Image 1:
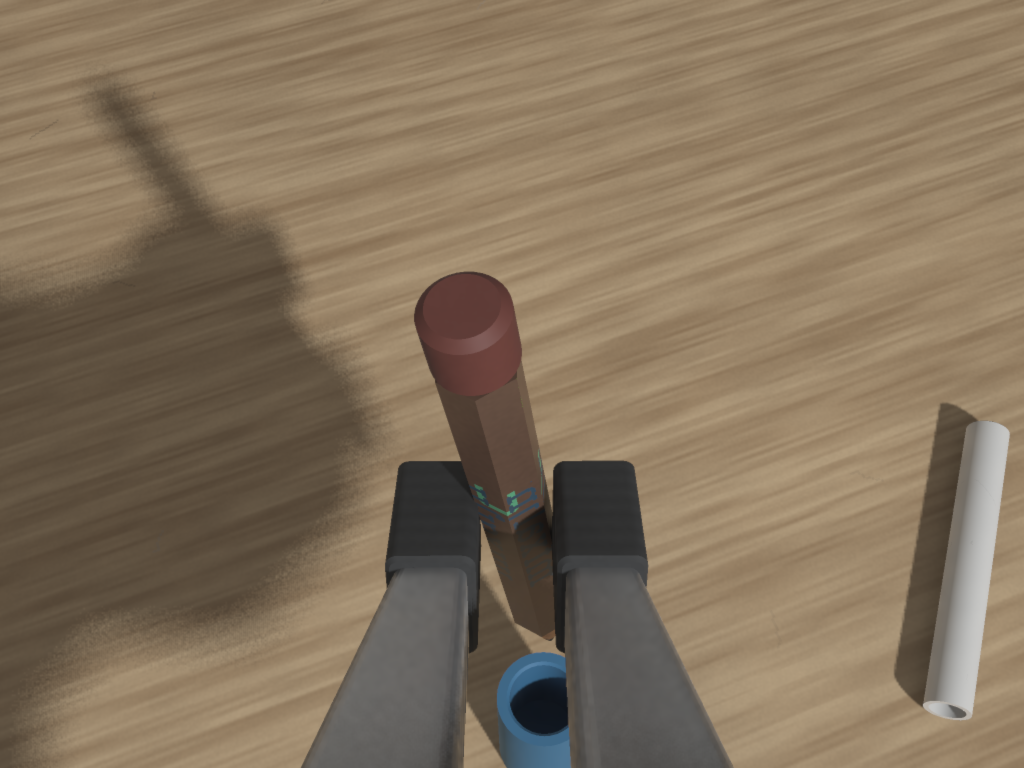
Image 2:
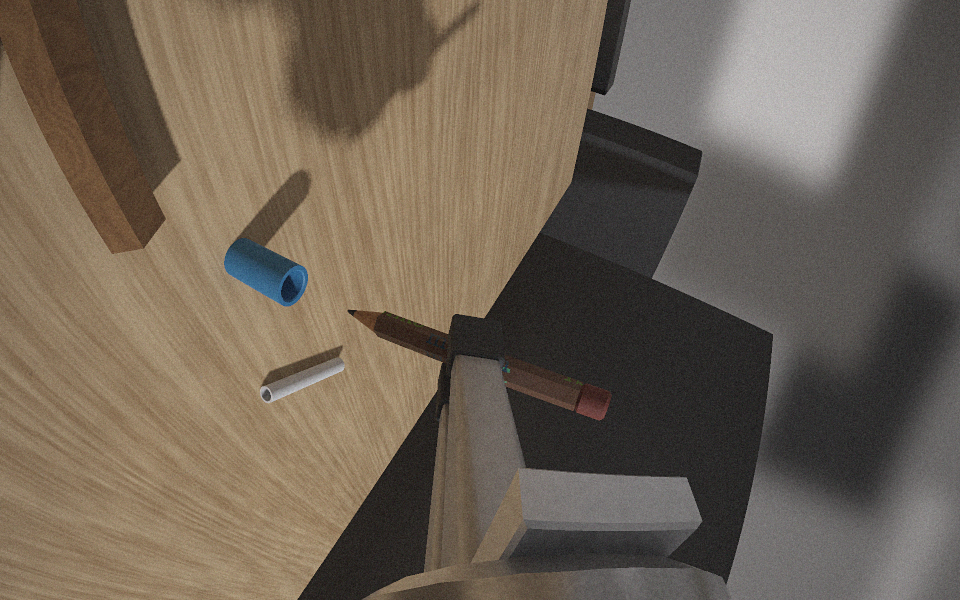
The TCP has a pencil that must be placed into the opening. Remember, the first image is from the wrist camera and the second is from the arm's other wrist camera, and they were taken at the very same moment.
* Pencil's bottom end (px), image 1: [550, 638]
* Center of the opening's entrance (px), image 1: [544, 698]
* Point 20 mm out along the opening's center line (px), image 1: [546, 663]
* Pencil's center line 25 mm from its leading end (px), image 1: [534, 580]
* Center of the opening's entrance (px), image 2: [293, 286]
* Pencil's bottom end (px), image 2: [348, 310]
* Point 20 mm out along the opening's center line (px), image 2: [333, 307]
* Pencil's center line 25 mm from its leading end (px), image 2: [407, 334]
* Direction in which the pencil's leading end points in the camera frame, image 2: [-0.90, -0.30, 0.33]
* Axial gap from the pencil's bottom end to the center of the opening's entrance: 24.6 mm
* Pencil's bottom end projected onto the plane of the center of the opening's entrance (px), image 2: [297, 284]
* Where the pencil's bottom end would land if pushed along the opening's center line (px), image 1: [546, 683]

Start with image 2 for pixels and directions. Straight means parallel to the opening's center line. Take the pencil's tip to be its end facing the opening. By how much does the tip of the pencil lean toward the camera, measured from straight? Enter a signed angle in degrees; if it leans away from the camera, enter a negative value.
-4°

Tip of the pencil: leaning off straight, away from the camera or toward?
Away

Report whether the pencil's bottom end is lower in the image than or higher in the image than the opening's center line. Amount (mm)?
1.3 mm higher

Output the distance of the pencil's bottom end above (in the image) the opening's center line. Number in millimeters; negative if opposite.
1.3

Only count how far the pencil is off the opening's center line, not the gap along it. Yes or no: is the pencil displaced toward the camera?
No

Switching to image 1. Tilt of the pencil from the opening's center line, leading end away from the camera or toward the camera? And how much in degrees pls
1 degree away
